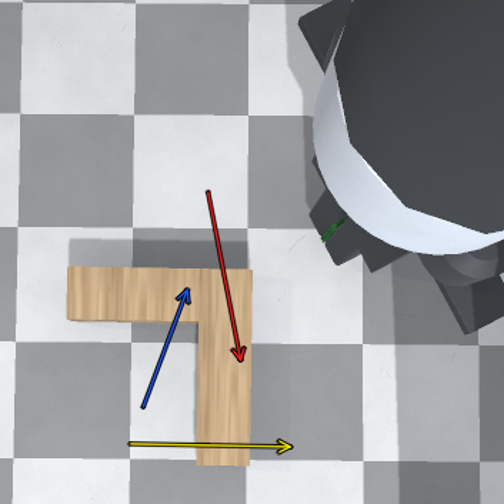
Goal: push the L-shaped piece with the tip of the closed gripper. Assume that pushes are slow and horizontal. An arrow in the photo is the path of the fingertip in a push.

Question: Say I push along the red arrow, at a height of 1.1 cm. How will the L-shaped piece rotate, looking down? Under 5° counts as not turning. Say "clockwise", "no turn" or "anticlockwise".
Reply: clockwise
